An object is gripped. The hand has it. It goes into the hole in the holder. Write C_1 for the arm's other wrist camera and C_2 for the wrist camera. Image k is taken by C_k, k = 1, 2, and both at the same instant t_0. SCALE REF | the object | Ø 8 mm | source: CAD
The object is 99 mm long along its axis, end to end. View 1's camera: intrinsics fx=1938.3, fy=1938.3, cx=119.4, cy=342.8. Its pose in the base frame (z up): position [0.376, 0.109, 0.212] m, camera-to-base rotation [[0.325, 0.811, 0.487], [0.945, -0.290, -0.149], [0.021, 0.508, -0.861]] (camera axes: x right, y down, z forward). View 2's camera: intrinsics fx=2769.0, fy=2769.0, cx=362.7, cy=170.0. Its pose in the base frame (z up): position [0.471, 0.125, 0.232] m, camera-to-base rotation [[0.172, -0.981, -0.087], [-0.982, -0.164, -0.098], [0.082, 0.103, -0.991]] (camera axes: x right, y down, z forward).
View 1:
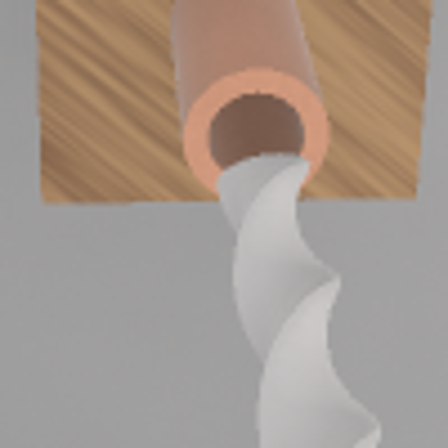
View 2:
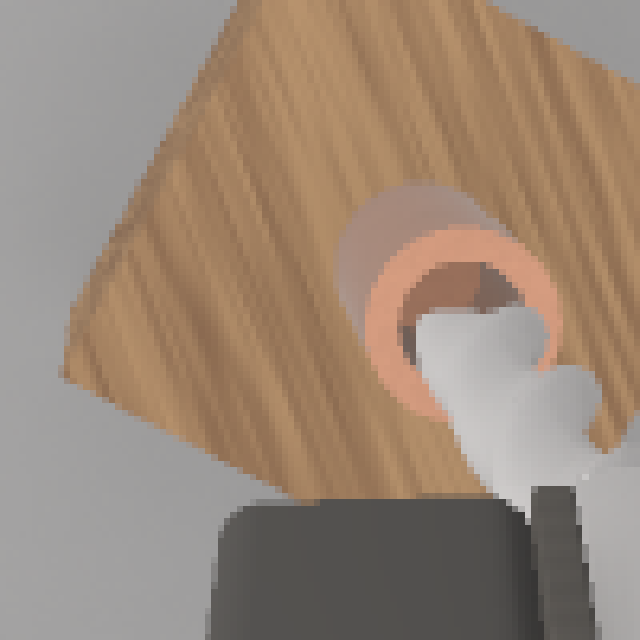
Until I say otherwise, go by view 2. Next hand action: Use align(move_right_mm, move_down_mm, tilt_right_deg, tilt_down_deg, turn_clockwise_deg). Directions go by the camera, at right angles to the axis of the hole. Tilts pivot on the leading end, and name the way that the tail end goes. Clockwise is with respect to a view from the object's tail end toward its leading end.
align(-0.1, 0.1, 1, 0, 0)
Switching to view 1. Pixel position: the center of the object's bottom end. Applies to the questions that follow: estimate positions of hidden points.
(263, 174)
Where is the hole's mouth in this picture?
(256, 137)
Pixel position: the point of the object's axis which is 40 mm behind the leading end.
(320, 435)
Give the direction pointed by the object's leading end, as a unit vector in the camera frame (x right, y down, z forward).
[-0.03, -0.50, 0.86]
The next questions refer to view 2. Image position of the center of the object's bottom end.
(478, 342)
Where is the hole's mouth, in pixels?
(463, 325)
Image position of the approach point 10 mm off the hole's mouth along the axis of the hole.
(483, 352)
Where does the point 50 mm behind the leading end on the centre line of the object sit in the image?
(607, 531)
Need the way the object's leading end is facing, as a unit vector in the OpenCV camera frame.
[-0.07, -0.10, 0.99]
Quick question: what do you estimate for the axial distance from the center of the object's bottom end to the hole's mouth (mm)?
7 mm
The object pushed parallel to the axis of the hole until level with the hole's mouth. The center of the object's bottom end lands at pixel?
(464, 323)
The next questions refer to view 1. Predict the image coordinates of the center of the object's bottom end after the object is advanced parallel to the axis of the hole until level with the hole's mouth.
(256, 139)
